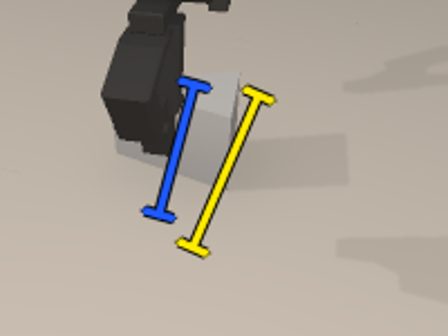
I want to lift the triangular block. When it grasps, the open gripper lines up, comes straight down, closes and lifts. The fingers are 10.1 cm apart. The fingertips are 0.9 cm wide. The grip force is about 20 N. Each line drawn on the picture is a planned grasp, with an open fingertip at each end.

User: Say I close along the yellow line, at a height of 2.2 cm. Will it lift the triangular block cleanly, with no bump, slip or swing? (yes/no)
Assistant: no
